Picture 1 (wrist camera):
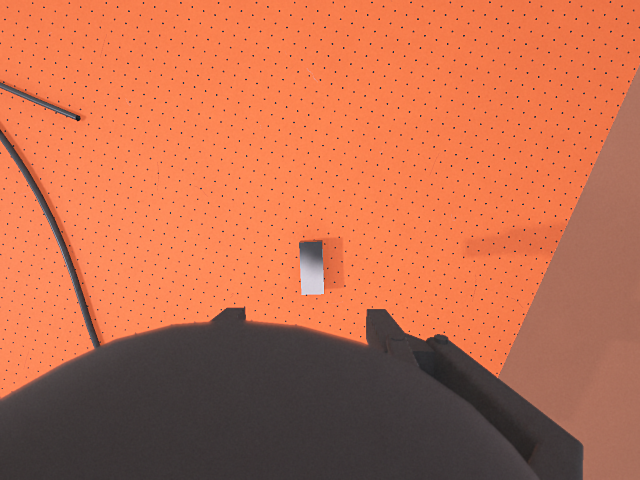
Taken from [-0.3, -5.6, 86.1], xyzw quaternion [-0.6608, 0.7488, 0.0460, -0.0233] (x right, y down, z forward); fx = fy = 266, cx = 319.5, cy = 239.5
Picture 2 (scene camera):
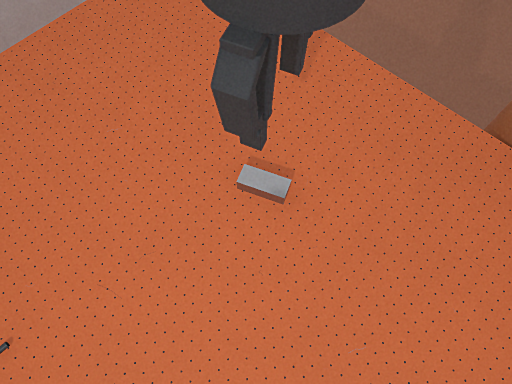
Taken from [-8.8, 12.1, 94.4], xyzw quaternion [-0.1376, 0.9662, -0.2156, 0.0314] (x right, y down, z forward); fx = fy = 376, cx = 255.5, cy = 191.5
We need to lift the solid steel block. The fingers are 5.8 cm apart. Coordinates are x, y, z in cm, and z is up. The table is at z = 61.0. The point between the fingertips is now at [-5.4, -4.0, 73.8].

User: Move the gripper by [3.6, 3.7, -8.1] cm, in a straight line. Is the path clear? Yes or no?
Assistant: Yes

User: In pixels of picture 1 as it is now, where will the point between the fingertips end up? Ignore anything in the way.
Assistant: [260, 241]

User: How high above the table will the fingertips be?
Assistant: 4.7 cm

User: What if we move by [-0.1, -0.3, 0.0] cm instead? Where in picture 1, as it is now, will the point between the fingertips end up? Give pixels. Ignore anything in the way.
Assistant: [312, 324]

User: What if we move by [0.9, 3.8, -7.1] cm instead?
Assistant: [261, 278]

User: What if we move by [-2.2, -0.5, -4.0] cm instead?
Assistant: [323, 329]

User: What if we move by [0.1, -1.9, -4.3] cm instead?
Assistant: [340, 291]

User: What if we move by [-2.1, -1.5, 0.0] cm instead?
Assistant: [341, 361]

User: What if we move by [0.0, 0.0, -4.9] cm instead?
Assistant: [311, 293]

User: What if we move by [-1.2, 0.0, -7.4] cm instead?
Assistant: [315, 298]
